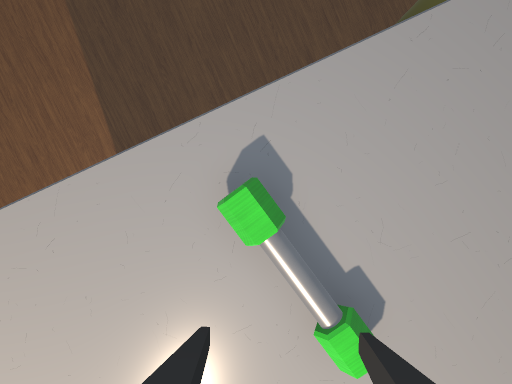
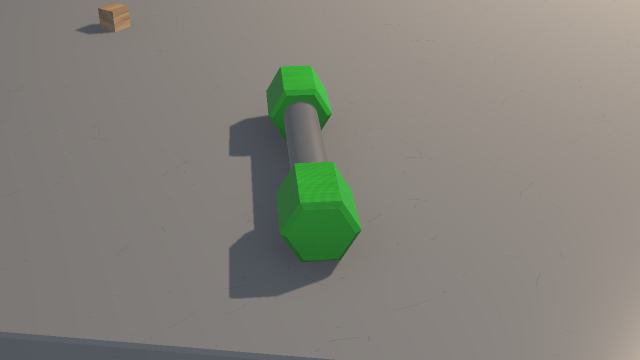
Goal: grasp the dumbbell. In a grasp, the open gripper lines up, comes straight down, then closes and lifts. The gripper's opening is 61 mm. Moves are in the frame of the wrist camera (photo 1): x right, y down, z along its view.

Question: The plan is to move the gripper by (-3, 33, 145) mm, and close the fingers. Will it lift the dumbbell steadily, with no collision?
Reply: No
